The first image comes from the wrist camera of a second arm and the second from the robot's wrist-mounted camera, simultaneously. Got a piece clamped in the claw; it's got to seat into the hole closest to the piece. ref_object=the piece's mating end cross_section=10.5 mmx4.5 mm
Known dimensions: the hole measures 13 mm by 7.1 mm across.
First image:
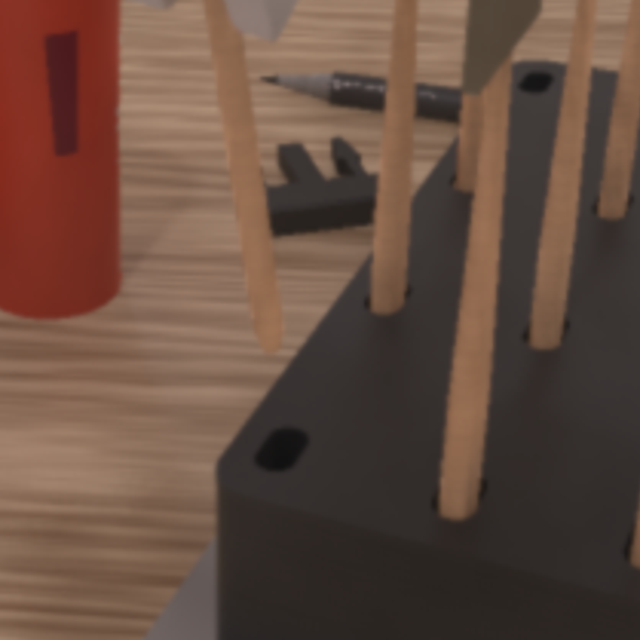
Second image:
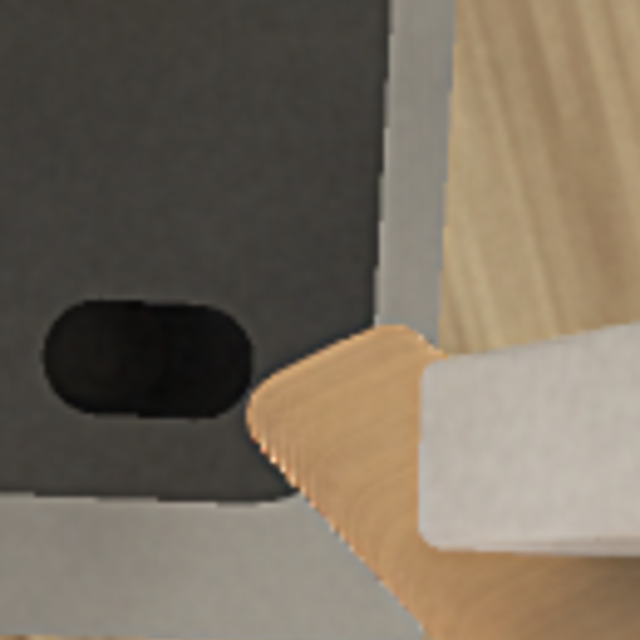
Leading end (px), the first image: [270, 343]
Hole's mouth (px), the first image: [282, 449]
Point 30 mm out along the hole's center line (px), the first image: [285, 293]
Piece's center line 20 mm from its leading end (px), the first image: [253, 227]
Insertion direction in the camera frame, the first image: [0.01, 0.83, 0.56]
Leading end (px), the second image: [324, 377]
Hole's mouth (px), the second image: [149, 359]
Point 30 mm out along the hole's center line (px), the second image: [234, 375]
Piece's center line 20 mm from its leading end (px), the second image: [407, 451]
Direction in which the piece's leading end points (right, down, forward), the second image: [-0.26, -0.24, 0.93]
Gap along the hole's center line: 24 mm
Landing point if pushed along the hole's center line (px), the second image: [245, 364]
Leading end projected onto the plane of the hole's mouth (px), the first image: [268, 469]
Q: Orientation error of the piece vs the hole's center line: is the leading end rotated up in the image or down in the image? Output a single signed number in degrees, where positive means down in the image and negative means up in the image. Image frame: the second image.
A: -9
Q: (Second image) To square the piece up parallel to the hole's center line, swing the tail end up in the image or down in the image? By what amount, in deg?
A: 9 degrees up
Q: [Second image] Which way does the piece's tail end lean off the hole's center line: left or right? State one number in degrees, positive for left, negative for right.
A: 0
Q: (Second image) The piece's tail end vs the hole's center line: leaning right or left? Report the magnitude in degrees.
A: 0 degrees
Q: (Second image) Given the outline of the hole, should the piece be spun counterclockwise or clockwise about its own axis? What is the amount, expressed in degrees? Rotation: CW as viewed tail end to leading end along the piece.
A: 29 degrees clockwise
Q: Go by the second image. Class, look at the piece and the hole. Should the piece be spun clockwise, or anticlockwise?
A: clockwise
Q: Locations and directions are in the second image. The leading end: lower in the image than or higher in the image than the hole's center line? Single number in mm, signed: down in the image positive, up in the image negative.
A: 0
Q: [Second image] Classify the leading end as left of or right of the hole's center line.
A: Right
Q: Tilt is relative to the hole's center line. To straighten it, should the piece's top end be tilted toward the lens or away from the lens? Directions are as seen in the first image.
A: Toward the lens, 3 degrees.
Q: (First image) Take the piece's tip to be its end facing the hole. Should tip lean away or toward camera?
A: away
